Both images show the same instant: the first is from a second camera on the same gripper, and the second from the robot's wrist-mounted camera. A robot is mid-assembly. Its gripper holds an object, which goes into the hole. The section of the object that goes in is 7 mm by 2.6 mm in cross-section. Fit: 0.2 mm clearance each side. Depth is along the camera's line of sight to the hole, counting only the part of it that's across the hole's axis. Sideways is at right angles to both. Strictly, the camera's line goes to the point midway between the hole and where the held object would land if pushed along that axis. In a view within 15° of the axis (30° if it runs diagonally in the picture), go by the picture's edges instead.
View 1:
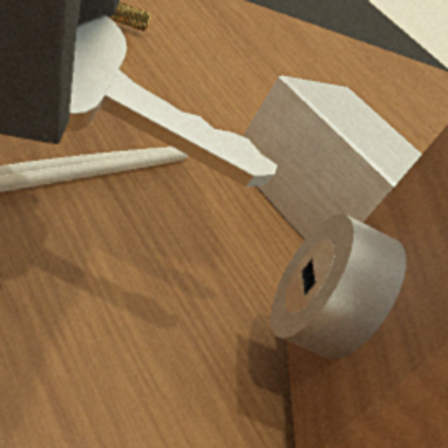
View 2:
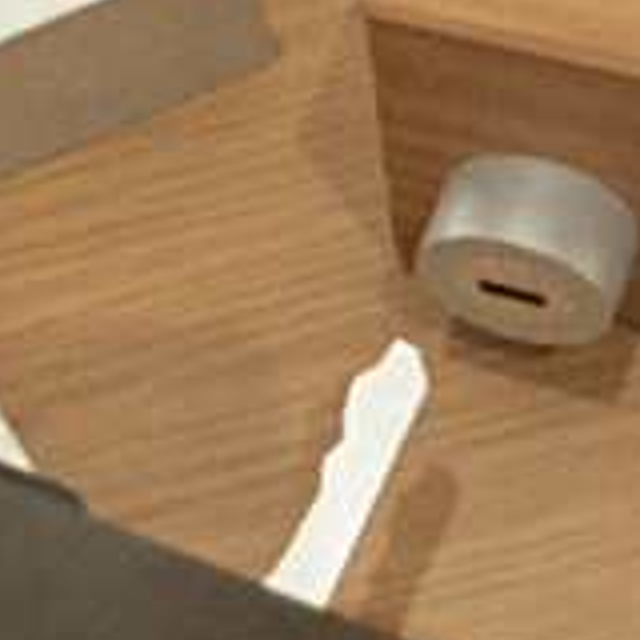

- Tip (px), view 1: (271,175)

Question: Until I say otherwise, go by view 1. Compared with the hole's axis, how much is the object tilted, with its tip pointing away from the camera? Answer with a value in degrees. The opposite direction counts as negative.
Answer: -4

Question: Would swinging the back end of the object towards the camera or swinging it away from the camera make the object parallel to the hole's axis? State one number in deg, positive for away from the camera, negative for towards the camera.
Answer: -4
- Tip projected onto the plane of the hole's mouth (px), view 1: (341,210)
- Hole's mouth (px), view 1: (308,276)
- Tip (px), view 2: (404,348)
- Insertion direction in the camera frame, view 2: [0.35, -0.92, 0.19]
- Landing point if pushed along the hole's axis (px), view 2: (447,233)
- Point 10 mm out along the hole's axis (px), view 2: (482,376)

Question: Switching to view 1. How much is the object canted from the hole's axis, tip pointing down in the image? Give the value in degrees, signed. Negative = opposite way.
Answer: 2
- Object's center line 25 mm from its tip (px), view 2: (299,569)

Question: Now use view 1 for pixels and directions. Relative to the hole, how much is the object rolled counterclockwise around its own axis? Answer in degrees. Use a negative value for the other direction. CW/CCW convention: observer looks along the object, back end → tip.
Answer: -17

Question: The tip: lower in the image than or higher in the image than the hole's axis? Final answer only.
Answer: Higher
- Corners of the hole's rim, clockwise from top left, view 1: (312,257), (316,283), (304,296), (301,270)
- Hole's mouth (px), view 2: (512,293)
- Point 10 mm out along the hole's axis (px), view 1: (256,252)
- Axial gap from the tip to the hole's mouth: 13 mm
